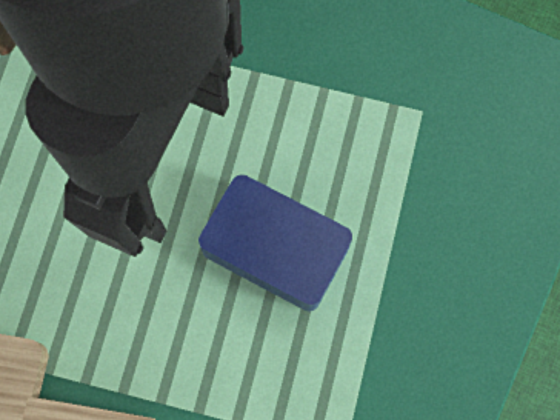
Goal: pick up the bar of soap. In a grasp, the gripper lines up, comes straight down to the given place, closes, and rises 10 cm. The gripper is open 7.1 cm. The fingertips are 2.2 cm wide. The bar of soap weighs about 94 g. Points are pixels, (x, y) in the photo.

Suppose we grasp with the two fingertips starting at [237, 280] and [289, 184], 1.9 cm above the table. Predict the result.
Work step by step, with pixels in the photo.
Way in: clear.
The fingers overlap it by 0.6 cm from their tips.
Width at the pads: 5.5 cm
Once gripped, the pads press on it head-on.
Weight: about 94 g
Center of mass: [275, 243], 0.9 cm horizontally from the middle of where it's gripped
The pads can hold that.
Answer: It's held firmly, and lifts cleanly.
